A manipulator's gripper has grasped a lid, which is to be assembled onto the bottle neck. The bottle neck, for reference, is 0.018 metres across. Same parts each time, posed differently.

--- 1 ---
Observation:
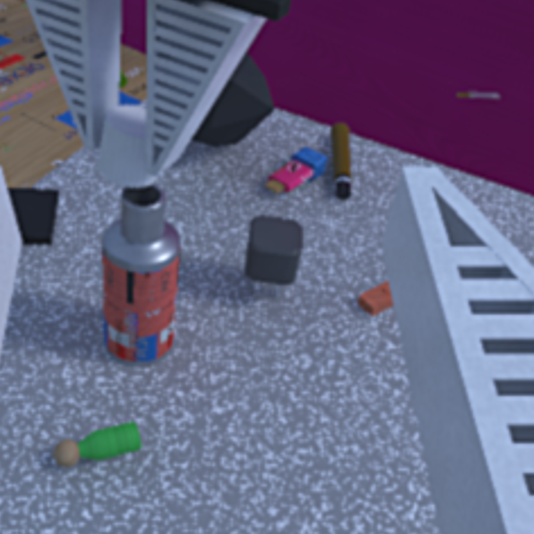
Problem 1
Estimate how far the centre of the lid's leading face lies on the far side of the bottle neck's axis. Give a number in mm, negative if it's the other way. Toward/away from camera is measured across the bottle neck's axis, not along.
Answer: +5

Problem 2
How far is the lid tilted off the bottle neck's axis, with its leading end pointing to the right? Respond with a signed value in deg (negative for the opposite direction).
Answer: -9

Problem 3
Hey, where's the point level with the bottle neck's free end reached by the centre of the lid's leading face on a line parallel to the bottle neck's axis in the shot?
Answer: (127,186)

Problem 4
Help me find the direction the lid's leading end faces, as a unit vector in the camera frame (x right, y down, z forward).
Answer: [-0.22, 0.77, 0.59]

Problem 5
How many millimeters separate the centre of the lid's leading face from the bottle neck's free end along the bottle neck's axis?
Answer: 8 mm

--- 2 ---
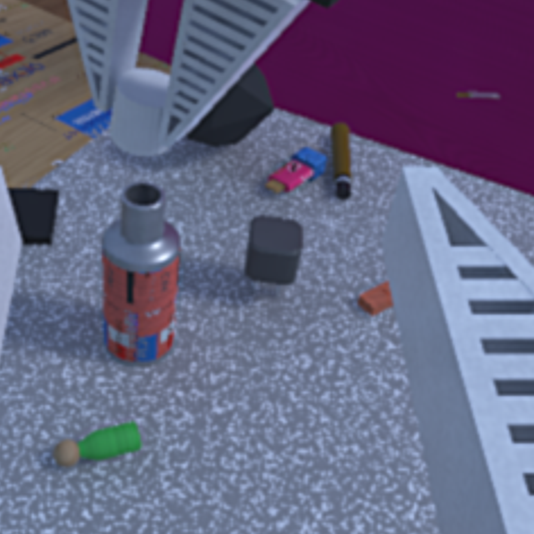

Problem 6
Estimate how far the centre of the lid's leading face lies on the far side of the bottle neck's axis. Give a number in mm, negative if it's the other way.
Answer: +4

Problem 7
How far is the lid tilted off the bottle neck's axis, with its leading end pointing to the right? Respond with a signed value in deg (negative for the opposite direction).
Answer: -7

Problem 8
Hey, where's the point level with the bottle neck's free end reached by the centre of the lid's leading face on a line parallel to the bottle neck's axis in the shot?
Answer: (139,188)

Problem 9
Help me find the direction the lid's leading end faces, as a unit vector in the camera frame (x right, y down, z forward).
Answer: [-0.20, 0.69, 0.69]

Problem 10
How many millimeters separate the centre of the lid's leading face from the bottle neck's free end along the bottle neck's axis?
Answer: 25 mm

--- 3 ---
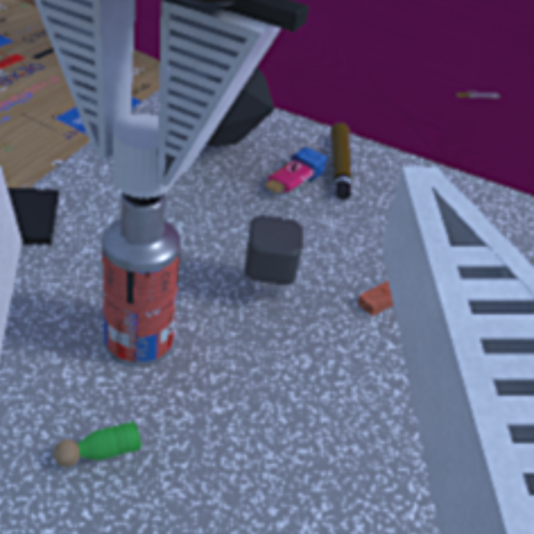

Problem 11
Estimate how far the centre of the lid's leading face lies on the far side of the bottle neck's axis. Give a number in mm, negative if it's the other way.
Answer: 0

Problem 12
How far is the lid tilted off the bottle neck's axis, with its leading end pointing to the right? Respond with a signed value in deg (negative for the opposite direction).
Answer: 0

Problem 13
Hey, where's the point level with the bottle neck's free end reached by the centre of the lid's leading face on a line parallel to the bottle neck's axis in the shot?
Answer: (143,194)

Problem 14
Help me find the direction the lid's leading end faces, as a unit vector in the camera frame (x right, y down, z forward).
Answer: [-0.07, 0.76, 0.65]

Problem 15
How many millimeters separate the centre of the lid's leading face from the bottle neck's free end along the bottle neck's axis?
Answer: 8 mm

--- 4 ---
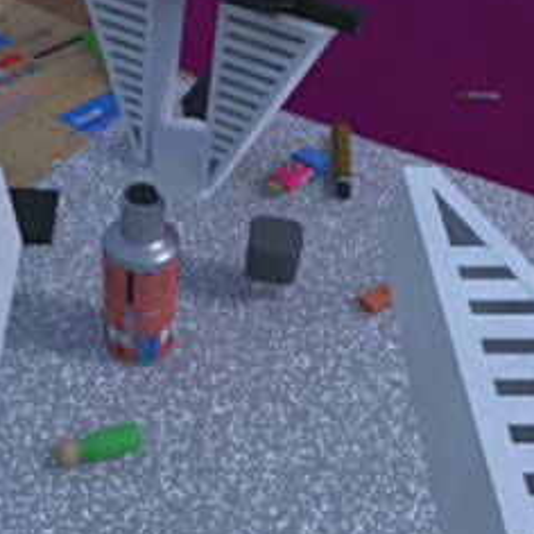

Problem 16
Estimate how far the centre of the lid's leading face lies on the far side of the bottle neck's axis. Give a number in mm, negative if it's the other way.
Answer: 0

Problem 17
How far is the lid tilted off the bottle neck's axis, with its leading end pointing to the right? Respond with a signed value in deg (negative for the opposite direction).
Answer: +5

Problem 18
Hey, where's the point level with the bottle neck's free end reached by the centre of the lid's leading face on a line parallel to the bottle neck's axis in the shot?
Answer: (183,196)

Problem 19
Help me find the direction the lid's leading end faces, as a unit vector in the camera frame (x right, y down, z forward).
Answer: [0.01, 0.68, 0.73]

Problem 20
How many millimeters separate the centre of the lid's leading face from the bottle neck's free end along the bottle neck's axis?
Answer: 7 mm

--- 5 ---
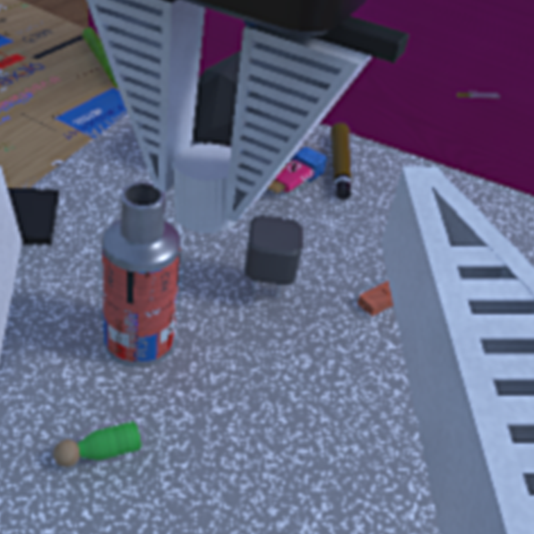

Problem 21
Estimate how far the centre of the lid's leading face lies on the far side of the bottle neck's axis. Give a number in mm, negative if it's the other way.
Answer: -24

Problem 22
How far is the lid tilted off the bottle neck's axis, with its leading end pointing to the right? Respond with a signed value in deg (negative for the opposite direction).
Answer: +5

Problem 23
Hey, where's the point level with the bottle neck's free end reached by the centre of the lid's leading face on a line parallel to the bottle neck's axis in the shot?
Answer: (205,237)

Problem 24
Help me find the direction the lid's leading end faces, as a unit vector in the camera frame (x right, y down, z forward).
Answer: [0.01, 0.79, 0.61]

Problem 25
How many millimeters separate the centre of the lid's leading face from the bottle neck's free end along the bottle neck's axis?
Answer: 12 mm

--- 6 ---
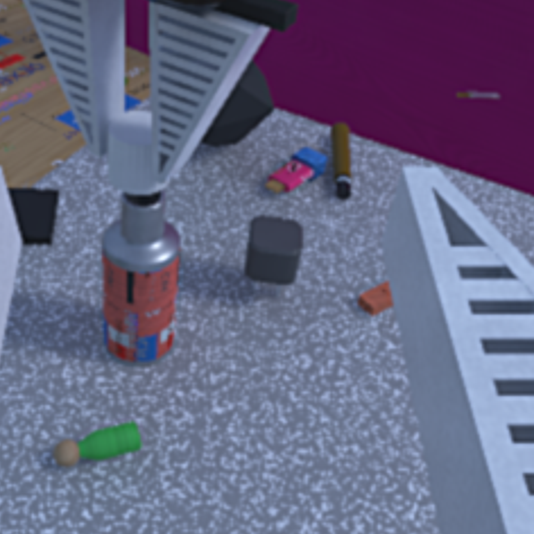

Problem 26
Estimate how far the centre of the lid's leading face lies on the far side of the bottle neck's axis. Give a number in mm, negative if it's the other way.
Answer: -1

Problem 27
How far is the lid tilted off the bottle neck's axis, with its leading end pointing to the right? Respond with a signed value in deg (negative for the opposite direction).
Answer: 0

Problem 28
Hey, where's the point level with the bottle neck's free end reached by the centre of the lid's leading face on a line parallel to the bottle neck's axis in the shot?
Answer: (138,195)

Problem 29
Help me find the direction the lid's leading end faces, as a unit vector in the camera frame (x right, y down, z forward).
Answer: [-0.07, 0.76, 0.65]

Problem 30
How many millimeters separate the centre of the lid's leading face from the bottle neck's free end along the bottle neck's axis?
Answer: 9 mm

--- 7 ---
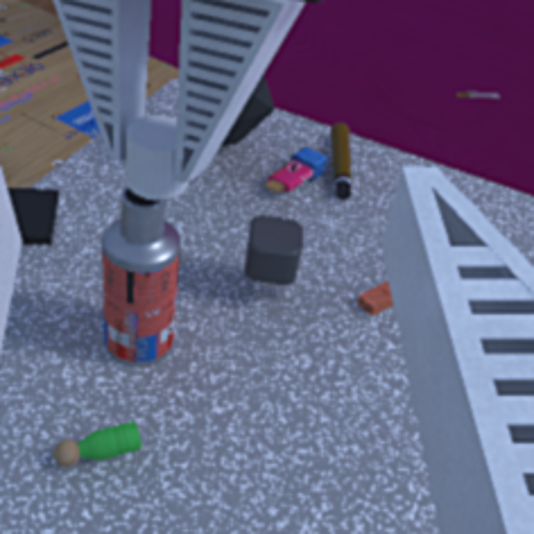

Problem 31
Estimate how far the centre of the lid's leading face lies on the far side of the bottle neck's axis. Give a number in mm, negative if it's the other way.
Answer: -3

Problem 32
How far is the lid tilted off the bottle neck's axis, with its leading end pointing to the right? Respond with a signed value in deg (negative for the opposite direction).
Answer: -1

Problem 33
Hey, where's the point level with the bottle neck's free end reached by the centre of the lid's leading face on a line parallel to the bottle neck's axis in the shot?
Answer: (156,200)

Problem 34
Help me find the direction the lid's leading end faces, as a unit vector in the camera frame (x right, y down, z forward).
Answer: [-0.09, 0.75, 0.66]

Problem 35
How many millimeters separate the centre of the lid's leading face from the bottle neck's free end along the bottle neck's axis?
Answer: 10 mm

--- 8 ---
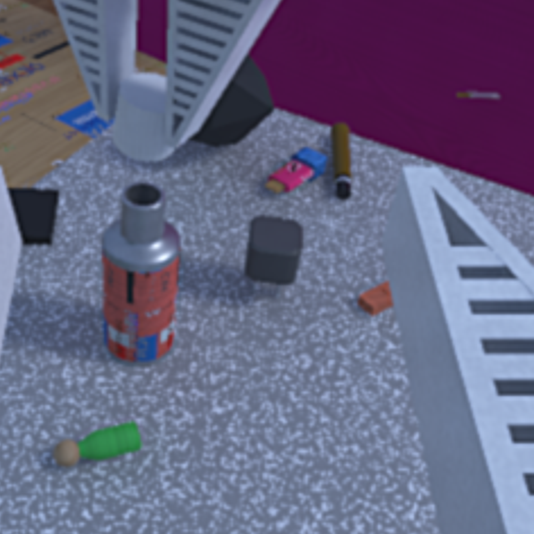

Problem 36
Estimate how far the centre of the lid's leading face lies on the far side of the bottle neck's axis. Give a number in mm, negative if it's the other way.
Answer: +2

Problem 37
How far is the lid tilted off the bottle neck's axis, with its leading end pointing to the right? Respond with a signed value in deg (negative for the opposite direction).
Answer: -7

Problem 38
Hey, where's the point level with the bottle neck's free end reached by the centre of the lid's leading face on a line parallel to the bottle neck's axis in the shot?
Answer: (142,191)

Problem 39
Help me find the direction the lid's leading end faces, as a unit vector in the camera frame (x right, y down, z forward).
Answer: [-0.20, 0.68, 0.70]

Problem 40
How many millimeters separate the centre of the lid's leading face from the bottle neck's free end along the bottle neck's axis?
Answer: 24 mm
